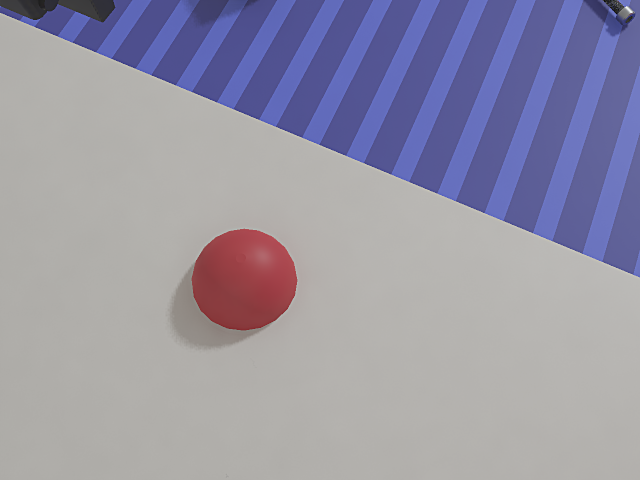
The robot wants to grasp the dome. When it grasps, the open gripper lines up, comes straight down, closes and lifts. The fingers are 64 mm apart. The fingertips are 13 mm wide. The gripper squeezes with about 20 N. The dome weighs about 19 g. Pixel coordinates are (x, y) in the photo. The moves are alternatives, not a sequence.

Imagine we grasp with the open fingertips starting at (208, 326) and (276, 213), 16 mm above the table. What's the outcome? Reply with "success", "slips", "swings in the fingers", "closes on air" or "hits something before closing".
slips

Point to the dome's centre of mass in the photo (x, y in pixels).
(243, 272)

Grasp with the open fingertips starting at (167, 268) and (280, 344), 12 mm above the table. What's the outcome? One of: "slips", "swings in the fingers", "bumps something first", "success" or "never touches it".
slips
